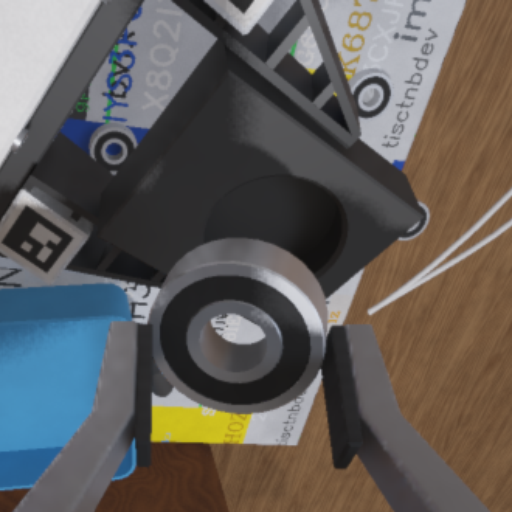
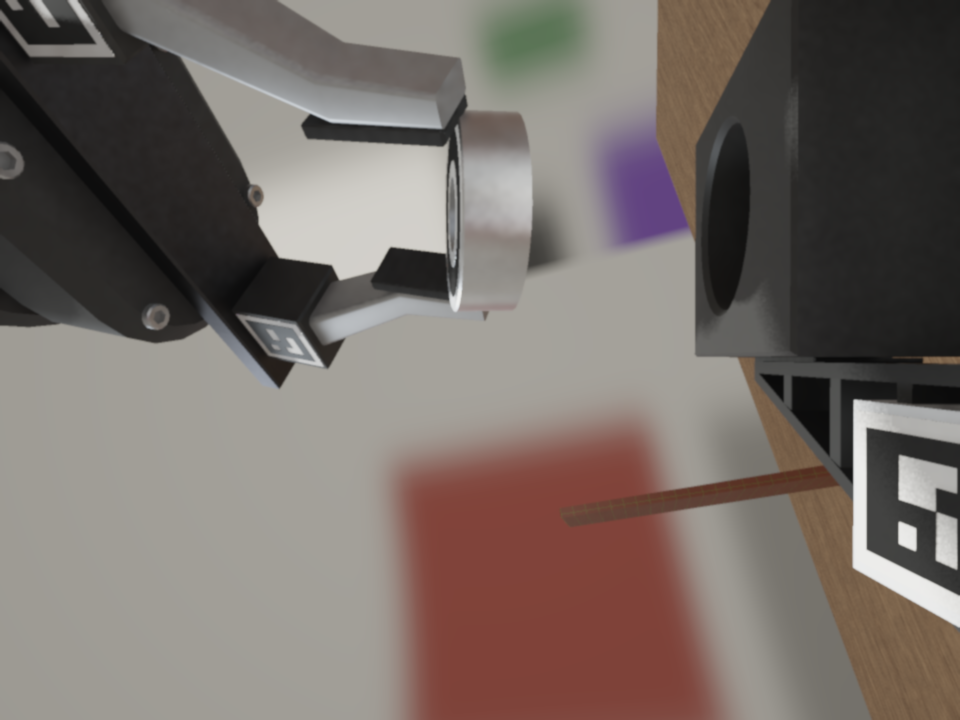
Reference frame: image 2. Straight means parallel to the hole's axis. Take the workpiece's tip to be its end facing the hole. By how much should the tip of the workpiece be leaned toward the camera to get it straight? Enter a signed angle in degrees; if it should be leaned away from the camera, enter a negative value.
19°
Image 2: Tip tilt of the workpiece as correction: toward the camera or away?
As correction, the tip should be tilted 19° toward the camera.
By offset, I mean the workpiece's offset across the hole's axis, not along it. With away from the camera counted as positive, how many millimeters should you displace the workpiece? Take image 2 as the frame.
12.7 mm
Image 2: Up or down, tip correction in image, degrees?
Up 3°
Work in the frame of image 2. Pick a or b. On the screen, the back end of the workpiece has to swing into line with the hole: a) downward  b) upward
a
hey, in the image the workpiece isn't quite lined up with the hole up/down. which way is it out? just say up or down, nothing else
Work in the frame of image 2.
up
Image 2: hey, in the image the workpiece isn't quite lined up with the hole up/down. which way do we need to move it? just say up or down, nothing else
down
